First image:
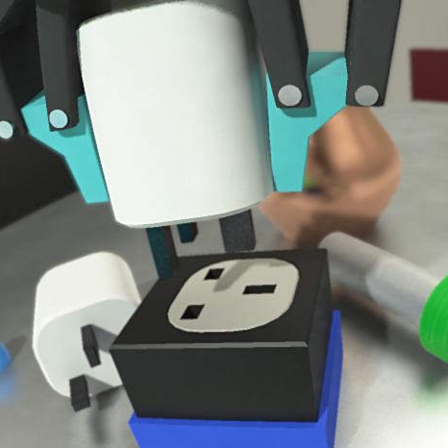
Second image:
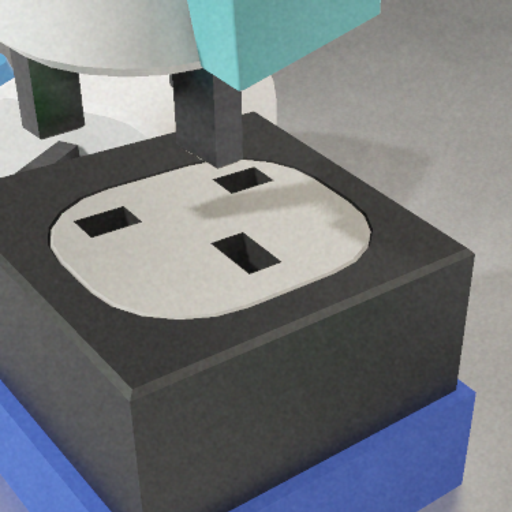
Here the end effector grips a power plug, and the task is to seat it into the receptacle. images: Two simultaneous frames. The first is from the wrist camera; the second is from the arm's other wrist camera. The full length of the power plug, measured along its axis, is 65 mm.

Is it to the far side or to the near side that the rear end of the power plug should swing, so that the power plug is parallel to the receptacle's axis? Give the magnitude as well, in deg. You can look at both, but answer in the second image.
0.0 deg

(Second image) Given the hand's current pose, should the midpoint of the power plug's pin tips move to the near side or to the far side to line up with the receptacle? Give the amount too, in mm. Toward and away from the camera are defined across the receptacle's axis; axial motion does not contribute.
0.4 mm to the far side

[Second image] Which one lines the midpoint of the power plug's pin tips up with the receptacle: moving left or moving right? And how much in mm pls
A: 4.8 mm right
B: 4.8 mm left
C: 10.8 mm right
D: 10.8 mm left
A

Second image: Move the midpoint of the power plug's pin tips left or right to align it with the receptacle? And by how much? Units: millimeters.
4.8 mm right

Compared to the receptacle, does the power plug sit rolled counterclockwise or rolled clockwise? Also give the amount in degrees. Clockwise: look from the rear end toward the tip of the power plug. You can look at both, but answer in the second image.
5.2 deg counterclockwise
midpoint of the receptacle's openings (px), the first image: (234, 290)
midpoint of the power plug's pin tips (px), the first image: (214, 251)
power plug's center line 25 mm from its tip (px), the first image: (196, 162)
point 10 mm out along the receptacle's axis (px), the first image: (228, 259)
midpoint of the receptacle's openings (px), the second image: (215, 228)
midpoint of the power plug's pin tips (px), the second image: (173, 133)
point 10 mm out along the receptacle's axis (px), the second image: (212, 163)
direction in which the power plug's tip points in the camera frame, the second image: [-0.09, 0.80, 0.59]
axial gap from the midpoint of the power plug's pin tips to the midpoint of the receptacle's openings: 14.6 mm
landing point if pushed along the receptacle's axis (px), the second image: (179, 231)
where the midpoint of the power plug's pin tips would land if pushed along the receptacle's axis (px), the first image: (224, 298)
